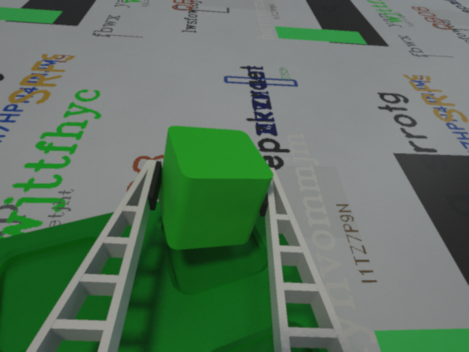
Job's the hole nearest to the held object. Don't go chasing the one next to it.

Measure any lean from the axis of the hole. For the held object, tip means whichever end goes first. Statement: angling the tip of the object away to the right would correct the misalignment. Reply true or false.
true
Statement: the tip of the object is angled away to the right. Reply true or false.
false
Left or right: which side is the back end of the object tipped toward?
Right
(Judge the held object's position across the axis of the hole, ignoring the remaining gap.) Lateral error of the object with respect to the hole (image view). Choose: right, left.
Left
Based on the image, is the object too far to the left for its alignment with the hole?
Yes
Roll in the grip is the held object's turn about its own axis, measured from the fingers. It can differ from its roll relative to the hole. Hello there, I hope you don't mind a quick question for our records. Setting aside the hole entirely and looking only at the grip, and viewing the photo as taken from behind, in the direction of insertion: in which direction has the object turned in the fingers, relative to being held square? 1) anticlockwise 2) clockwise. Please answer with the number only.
1
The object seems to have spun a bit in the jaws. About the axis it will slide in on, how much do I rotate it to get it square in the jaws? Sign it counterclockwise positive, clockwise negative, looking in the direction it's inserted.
-18.0°
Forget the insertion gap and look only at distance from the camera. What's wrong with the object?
Too far from the camera.
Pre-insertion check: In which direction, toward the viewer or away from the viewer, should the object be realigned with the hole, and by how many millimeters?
Toward the viewer, 4.5 mm
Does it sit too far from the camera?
Yes.
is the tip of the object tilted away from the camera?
no
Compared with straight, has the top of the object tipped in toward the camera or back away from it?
It has tipped 10.5 degrees back away from the camera.
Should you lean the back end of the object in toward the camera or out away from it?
toward
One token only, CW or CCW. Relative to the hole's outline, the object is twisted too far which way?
CW
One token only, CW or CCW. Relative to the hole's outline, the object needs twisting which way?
CCW
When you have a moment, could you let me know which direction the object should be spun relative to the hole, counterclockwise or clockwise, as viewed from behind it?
Counterclockwise
